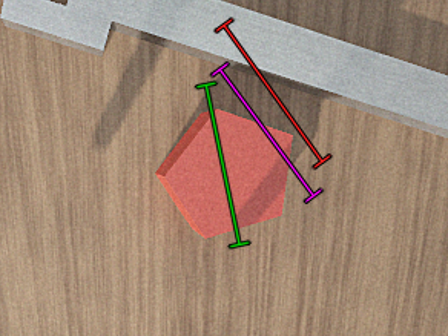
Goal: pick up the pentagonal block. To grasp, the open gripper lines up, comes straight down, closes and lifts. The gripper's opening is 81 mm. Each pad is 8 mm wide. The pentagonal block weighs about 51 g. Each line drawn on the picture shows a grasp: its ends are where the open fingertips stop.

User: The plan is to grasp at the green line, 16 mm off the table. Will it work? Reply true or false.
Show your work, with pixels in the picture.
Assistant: Open fingertips: [206, 85] and [239, 244]
Way in: clear.
The fingers overlap it by 7 mm from their tips.
Width at the pads: 57 mm
Once gripped, the pads press on it head-on.
Weight: about 51 g
Center of mass: [222, 174], 2 mm horizontally from the middle of where it's gripped
The pads can hold that.
Answer: true
